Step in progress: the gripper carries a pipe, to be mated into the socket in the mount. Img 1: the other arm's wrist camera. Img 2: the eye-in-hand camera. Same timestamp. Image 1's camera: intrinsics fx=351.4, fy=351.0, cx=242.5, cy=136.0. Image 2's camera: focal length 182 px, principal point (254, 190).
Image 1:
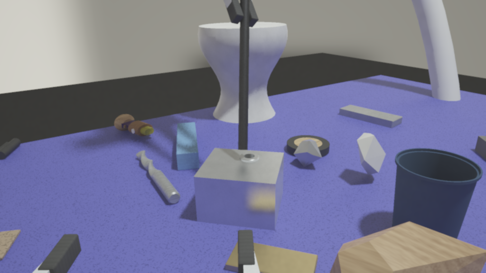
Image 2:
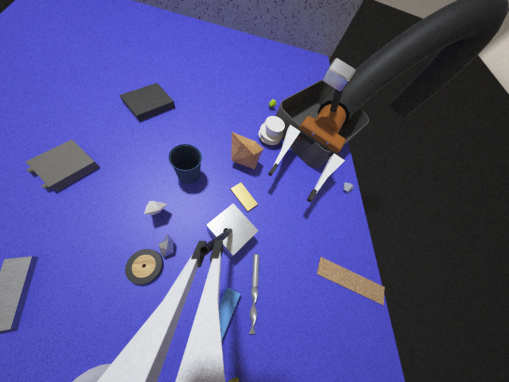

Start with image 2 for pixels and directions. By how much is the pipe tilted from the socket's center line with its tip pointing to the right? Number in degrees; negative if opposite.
14.1
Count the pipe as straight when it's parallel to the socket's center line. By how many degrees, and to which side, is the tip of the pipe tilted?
14.1° to the right
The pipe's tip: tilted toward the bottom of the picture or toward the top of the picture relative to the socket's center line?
Up
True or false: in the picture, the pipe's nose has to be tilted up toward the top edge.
False
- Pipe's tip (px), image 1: (242, 149)
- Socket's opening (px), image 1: (249, 156)
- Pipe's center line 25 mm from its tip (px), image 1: (243, 119)
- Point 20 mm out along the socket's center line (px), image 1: (248, 133)
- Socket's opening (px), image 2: (226, 230)
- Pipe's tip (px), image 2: (229, 231)
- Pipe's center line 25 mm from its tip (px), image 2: (227, 233)
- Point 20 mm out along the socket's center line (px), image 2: (227, 228)
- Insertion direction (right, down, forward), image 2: [-0.23, 0.39, 0.89]
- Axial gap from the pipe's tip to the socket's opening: 6.5 mm
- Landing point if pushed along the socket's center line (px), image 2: (229, 231)
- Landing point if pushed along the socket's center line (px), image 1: (243, 157)
